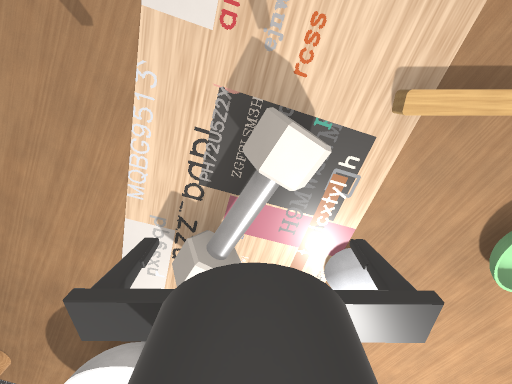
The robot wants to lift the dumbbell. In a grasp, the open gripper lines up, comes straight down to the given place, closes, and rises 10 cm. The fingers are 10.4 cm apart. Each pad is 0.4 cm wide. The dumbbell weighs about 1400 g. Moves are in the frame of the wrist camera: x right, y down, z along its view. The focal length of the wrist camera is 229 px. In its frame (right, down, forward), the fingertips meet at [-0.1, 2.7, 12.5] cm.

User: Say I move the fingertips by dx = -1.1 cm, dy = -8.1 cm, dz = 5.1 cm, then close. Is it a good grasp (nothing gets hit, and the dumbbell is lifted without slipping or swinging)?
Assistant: No.

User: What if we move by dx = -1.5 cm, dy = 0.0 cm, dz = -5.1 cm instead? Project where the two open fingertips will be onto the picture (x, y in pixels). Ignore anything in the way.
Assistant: [45, 273] and [366, 276]

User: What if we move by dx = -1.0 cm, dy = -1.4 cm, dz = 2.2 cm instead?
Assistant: [157, 211] and [319, 212]
